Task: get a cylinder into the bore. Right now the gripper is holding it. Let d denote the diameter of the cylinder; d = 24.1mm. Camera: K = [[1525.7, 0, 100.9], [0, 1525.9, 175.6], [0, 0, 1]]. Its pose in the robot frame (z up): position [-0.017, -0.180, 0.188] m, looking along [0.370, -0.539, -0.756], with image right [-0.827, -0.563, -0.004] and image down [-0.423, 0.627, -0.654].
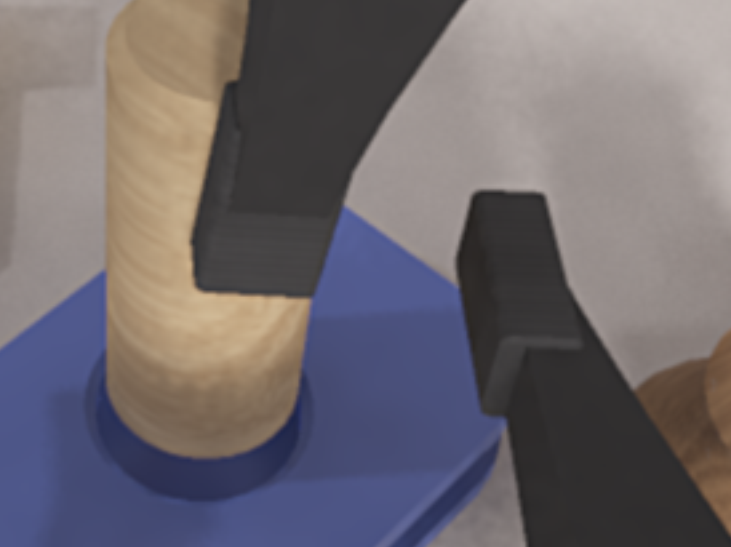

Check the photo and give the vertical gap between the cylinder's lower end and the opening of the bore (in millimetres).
3.9 mm
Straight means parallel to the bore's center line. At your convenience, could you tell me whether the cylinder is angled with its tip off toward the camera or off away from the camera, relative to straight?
Toward
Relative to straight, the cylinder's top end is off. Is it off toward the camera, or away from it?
away
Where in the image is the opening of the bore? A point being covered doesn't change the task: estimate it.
(198, 403)
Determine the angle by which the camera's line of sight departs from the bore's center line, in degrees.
33 degrees
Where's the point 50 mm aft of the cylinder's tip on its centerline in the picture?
(221, 99)
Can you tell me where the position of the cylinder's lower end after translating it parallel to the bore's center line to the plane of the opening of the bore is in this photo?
(199, 402)
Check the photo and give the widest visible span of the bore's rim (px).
208 px
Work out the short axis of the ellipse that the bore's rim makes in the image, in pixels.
176 px
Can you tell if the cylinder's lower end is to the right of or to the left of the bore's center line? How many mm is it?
right, 0.1 mm
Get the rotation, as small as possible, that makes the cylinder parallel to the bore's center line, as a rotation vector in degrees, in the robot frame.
[-2, -2, 0]
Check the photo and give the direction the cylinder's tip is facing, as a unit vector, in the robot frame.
[-0.03, 0.04, -1.00]
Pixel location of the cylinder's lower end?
(201, 386)
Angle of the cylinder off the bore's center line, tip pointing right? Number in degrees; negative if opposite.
0
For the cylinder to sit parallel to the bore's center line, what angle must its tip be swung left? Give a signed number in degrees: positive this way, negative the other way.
0
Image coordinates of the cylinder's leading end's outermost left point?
(122, 379)
